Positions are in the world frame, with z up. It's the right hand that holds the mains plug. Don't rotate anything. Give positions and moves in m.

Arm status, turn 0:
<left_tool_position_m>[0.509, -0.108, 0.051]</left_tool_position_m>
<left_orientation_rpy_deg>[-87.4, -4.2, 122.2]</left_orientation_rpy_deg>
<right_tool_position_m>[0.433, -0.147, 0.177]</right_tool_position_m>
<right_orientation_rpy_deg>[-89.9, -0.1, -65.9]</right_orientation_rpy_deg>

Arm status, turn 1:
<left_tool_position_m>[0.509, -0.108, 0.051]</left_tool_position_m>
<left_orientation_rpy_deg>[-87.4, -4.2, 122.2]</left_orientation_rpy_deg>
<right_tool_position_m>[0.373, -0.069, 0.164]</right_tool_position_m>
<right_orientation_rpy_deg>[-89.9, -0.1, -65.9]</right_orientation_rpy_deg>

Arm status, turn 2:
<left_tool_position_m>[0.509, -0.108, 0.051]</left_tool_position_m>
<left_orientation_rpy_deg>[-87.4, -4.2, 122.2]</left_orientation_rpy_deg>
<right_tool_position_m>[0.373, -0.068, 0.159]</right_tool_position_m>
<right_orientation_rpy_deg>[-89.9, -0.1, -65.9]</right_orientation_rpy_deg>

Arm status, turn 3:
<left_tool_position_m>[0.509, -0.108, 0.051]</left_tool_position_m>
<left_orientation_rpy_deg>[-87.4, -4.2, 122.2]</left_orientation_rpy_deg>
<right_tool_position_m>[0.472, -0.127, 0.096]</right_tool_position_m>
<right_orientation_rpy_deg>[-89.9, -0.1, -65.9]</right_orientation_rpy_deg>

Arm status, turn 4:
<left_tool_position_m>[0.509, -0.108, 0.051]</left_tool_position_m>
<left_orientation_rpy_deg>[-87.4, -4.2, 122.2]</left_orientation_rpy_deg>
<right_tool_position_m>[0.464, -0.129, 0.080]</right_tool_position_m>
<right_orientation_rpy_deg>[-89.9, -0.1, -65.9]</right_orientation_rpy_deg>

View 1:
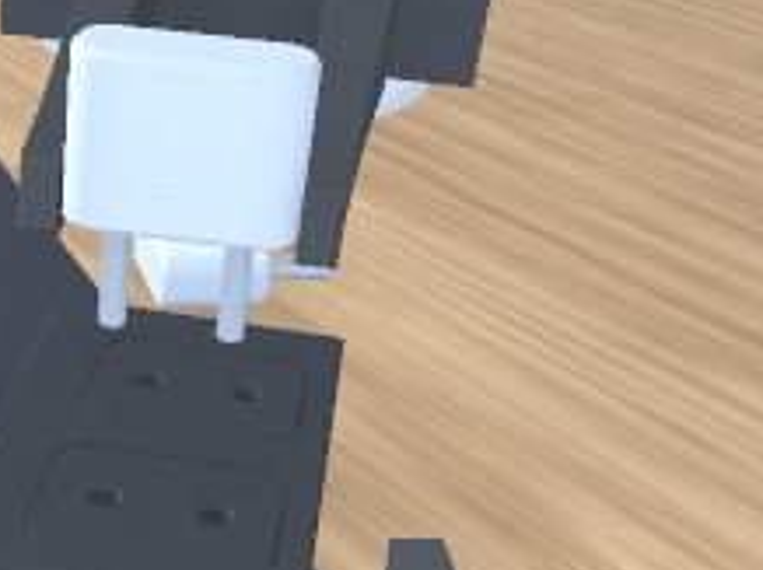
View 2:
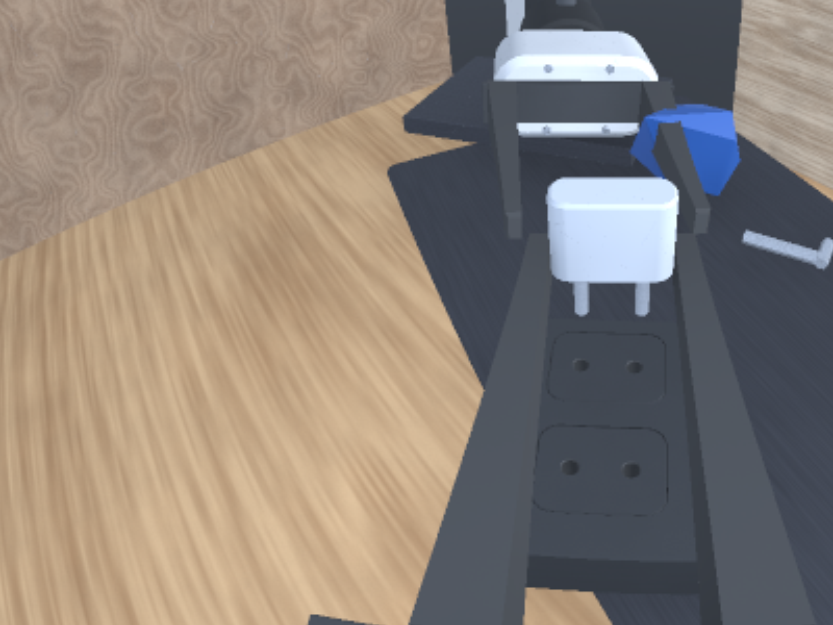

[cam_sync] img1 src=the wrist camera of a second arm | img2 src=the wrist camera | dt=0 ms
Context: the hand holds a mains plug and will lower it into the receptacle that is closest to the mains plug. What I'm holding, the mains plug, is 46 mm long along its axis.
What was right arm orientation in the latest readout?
[-89.9, -0.1, -65.9]
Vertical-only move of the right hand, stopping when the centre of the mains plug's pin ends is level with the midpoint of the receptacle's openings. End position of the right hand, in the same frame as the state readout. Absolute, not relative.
[0.464, -0.129, 0.049]
